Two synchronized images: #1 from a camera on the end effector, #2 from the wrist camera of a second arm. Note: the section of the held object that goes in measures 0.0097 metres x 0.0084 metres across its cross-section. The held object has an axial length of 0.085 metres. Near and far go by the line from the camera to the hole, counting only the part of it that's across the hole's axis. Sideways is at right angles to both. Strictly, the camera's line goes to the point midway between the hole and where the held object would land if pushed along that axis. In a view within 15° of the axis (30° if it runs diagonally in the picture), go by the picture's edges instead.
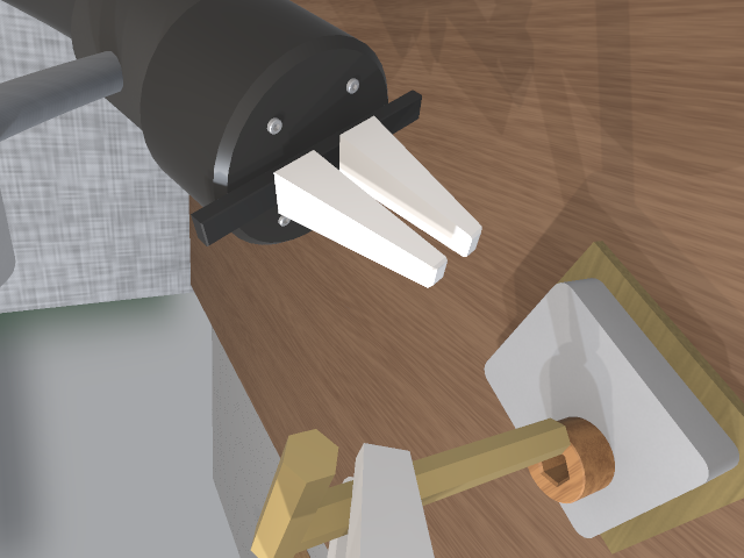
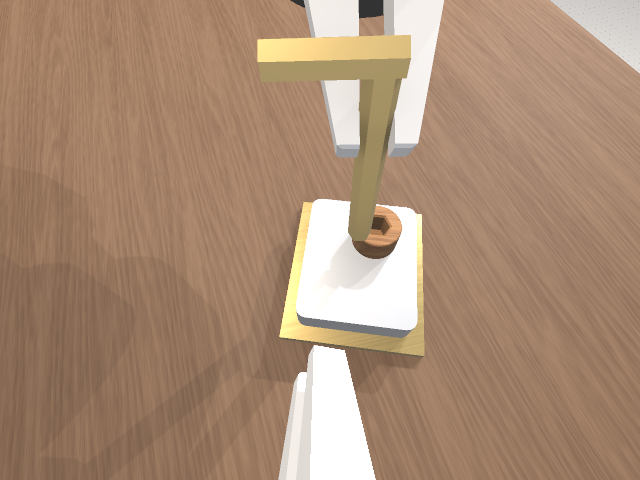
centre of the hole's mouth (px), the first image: (552, 464)
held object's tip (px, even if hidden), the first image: (557, 435)
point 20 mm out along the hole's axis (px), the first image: (498, 486)
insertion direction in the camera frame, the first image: [0.87, -0.10, 0.49]
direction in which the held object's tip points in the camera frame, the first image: [0.86, -0.08, 0.51]
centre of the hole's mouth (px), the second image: (378, 225)
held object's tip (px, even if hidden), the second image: (359, 232)
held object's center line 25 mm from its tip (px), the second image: (363, 199)
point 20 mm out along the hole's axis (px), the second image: (386, 198)
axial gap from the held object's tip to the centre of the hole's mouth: 0.3 mm
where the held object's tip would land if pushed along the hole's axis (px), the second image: (358, 233)
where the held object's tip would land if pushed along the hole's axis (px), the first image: (558, 435)

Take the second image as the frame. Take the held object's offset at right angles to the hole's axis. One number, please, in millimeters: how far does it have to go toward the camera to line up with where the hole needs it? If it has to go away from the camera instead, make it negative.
-6.4 mm

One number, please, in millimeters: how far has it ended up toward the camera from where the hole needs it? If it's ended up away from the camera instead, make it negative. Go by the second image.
+6.4 mm

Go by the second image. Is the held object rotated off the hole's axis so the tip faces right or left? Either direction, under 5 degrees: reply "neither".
neither

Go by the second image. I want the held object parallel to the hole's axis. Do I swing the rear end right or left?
right

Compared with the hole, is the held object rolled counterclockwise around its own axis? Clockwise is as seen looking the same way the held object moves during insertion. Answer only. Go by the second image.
yes

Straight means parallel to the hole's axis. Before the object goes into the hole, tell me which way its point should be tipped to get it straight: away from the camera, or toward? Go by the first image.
Toward

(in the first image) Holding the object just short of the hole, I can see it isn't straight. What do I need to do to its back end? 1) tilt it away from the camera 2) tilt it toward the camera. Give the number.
1
